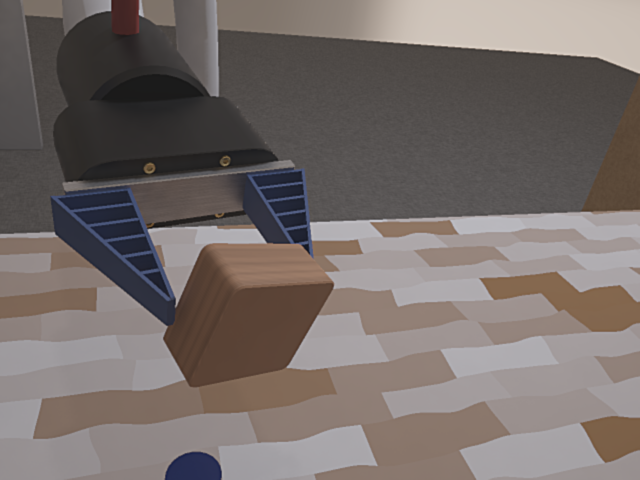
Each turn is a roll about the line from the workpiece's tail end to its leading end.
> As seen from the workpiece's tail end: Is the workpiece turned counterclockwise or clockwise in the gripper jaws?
Counterclockwise
